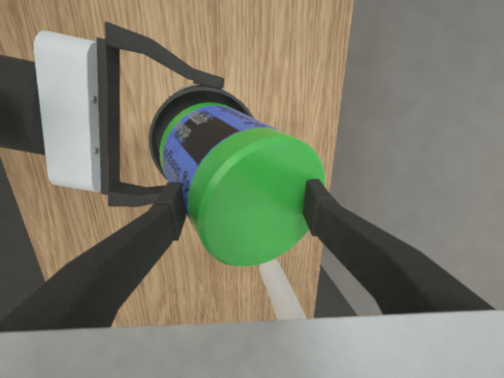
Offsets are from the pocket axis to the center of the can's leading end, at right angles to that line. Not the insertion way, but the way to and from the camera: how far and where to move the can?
2 mm closer to the camera

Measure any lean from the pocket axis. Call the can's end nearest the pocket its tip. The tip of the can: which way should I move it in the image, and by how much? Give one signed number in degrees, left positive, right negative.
-16°

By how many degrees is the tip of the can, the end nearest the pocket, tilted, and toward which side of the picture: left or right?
16° to the left

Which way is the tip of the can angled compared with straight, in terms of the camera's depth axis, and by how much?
Toward the camera, 5°

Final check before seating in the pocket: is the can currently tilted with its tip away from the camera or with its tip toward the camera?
It is tilted with its tip 5° toward the camera.
